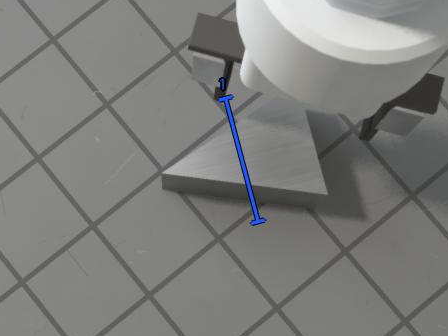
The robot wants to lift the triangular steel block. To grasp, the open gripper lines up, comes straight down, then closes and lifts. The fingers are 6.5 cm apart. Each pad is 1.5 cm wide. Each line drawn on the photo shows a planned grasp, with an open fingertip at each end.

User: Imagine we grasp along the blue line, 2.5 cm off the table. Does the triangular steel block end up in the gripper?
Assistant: Yes.
